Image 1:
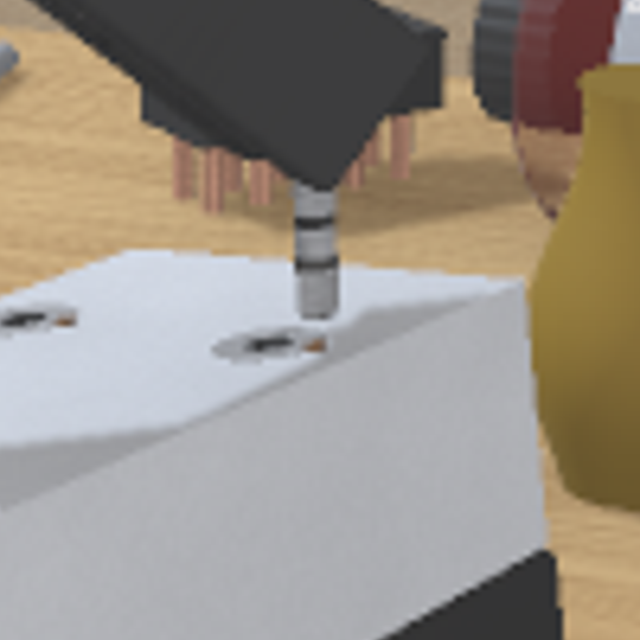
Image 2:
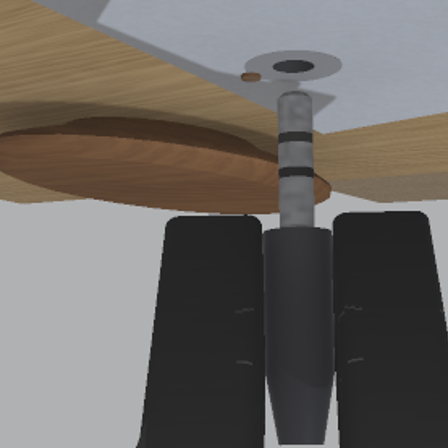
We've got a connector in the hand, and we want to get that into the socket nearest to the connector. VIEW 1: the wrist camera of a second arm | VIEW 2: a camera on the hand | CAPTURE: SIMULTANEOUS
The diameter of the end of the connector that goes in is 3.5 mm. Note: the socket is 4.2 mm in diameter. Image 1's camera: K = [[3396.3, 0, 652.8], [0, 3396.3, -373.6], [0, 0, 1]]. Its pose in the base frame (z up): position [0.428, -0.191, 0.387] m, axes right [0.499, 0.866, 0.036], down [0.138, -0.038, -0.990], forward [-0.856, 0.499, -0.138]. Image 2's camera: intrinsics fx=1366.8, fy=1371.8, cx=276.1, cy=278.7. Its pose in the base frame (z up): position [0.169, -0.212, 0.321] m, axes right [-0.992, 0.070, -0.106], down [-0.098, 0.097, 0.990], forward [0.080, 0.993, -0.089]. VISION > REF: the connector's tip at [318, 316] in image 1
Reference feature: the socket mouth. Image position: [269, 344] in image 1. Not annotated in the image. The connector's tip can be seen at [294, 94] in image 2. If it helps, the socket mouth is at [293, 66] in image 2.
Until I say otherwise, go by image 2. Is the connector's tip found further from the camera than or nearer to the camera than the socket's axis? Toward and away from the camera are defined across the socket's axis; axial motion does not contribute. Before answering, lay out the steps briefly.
Image 2: tip at [294, 94], socket at [293, 66]
Image 1: tip at [318, 316], socket at [269, 344]
Let g be the gap along the axis, d the offset away from image 2's camera, and s the offset to the right in image 2
s ≈ 0.1 mm
In image 2 it looks 2.8 mm out along the axis: 0.95 g + 0.31 d = 2.8
In image 1 it looks 4.3 mm across the axis (right is positive): 0.94 d - 0.33 s = 4.3
Solving: g = 1.4 mm, d = 4.6 mm
Final answer: further
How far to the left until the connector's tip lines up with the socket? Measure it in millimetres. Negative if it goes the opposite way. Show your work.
Tip at [294, 94], socket at [293, 66]
Gap along the axis ≈ 1.4 mm
Pushed straight in, it lands at [294, 80]
Its miss has a component of 0.7 px to the right
Scale that way ≈ 10.06 px/mm
Offset = 0.7 / 10.06 = 0.1 mm
Final answer: 0.1
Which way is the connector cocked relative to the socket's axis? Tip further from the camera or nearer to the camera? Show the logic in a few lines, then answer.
If it were straight, the connector would be seen about 73° from end-on
It's seen about 76° from end-on
Its tail end leans 76 - 73 = 3° further from the camera, so its tip points nearer to the camera
Final answer: nearer
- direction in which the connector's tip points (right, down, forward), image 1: [0.04, 1.00, 0.04]
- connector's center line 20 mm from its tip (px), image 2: [298, 292]
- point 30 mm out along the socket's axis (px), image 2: [300, 373]
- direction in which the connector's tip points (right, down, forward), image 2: [-0.02, -0.99, 0.11]
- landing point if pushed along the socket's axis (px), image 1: [320, 333]
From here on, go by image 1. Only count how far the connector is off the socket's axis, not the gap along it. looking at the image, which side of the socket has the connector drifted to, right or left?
right
